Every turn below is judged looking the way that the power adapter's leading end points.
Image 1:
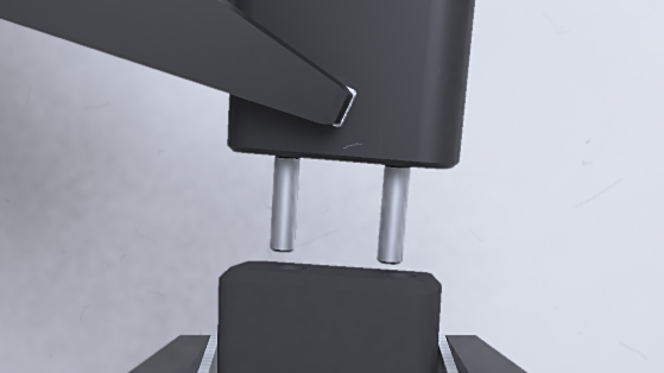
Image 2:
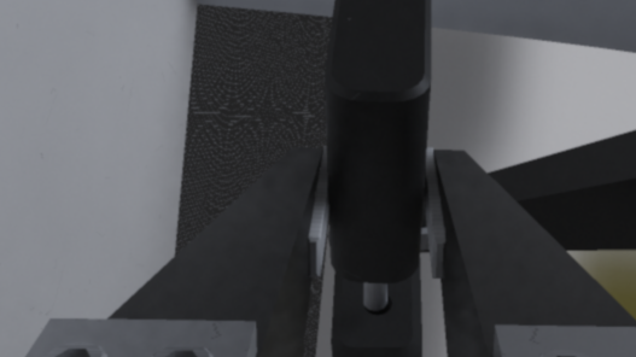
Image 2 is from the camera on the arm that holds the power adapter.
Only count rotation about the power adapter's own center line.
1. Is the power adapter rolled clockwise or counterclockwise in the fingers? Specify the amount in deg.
Clockwise, 1.8°
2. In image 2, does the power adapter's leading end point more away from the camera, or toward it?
Away
